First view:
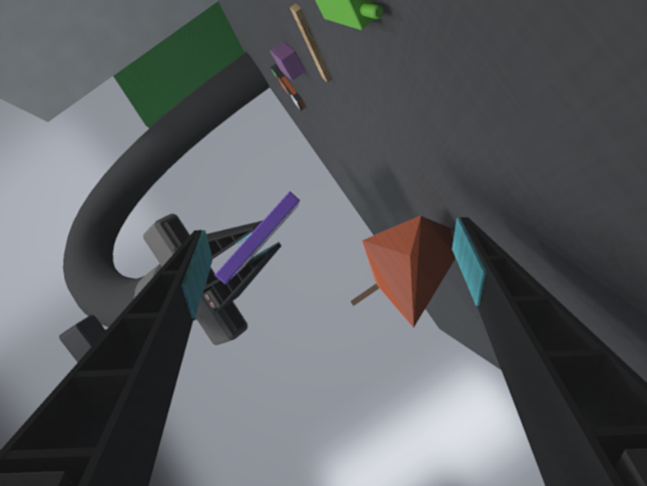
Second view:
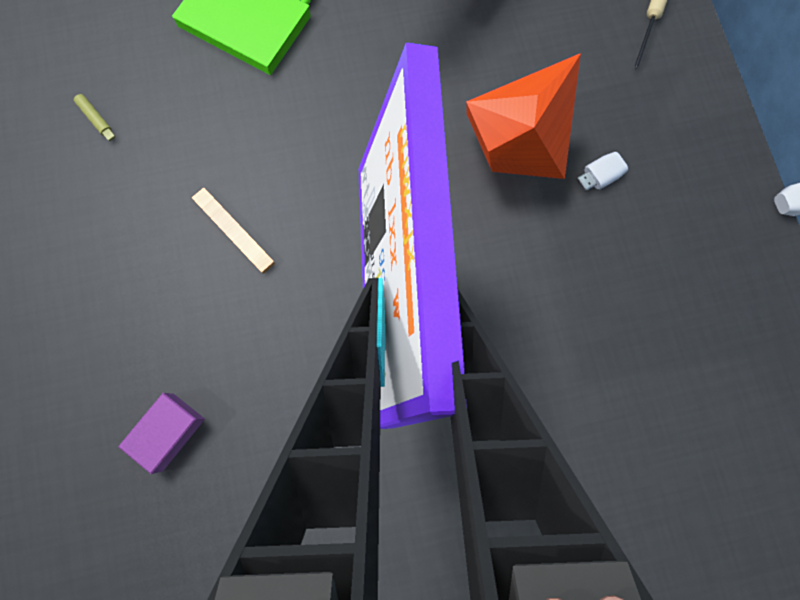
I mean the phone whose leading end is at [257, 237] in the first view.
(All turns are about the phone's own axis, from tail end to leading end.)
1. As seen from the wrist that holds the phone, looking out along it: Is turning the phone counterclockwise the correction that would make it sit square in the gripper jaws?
Yes

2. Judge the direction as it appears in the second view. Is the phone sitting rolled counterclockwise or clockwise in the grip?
Clockwise
